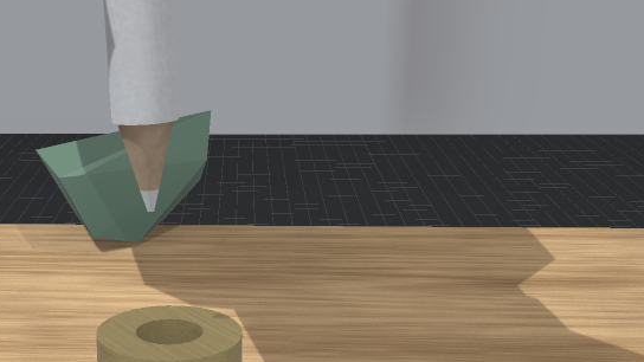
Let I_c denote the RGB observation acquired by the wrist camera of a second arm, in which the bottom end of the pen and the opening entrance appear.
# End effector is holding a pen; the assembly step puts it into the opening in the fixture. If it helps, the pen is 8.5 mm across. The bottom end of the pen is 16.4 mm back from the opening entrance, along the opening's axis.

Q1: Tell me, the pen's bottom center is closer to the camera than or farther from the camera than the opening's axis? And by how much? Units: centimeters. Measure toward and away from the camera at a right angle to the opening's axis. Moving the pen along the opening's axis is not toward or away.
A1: farther, 0.2 cm
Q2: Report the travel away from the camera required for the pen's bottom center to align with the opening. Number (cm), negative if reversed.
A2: -0.2
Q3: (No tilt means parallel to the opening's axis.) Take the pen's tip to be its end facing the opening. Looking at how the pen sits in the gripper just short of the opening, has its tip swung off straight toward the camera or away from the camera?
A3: Its tip has swung 4° toward the camera.
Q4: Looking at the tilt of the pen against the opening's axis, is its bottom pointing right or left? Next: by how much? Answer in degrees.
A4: right, 2°
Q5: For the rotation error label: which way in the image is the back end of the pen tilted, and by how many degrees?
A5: Left, 2°
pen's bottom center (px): [150, 211]
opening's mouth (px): [169, 331]
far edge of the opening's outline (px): [168, 319]
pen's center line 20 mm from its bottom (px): [141, 55]
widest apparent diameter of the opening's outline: 67 px
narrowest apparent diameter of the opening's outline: 25 px
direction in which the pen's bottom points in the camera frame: [0.06, 0.96, 0.28]
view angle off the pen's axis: 78°
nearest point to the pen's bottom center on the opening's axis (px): [167, 214]
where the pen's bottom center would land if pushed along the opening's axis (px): [153, 327]
